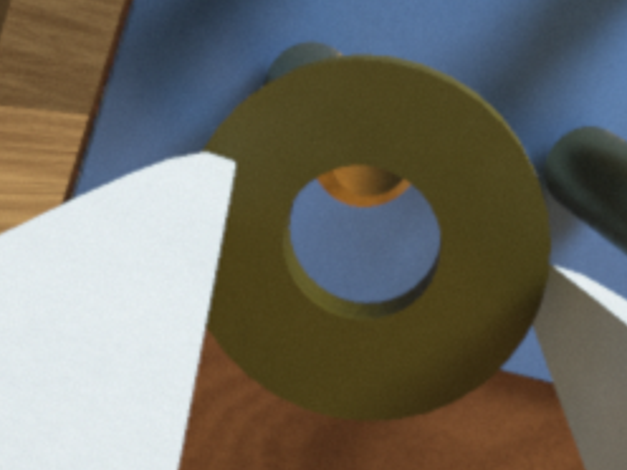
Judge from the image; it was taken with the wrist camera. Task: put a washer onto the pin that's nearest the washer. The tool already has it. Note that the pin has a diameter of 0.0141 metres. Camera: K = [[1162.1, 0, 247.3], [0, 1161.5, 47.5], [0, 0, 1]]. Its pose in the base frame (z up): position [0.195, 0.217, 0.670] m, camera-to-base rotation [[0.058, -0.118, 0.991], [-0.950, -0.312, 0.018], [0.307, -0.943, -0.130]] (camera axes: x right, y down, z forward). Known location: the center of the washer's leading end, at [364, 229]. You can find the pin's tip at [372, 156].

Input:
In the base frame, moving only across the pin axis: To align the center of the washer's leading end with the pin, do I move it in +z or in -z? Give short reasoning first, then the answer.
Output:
Move right ≈ 2.6 mm, along [0.20, -0.93, 0.31]
Move down in the image ≈ -6.4 mm, along [0.06, -0.30, -0.95]
z: 2.6 × 0.31 + -6.4 × -0.95 = 6.9 mm
So: +z
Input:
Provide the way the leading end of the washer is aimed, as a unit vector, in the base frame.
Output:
[0.99, -0.11, 0.01]
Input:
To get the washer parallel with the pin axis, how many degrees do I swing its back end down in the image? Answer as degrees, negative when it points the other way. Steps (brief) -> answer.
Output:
Leading end at [364, 229]
10 mm back along its center line: [358, 252]
If it were straight, that would be at [387, 260]
The difference has a component of 7.6 px up in the image
At about 9.0 px/mm, that's 7.6 / 9.0 = 0.8 mm
Its back end leans asin(0.8 / 10) = 5° that way, so its leading end points down in the image
So: 5
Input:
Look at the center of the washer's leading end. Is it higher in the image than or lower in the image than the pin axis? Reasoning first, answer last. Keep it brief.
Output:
Leading end at [364, 229], pin at [372, 156]
Gap along the axis ≈ 7.4 mm
Pushed straight on, it lands at [349, 208]
Its miss has a component of 51.5 px down in the image
Scale that way ≈ 8.03 px/mm
Offset = 51.5 / 8.03 = 6.4 mm
So: Lower
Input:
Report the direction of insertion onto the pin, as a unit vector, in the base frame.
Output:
[0.98, 0.21, 0.00]
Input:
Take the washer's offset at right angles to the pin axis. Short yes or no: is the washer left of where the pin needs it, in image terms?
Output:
Yes
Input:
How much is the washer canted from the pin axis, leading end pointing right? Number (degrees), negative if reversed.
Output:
18
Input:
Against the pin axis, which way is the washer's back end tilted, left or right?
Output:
Left
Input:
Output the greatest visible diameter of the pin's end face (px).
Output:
84 px
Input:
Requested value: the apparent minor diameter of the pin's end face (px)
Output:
78 px
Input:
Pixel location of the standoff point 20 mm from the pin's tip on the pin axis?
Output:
[420, 209]
